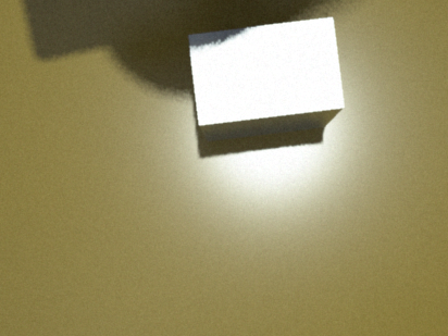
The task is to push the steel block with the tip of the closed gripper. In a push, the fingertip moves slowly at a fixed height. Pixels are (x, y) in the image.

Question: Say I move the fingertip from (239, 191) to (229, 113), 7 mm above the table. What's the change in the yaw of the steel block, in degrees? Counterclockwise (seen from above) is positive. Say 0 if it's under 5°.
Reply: -14
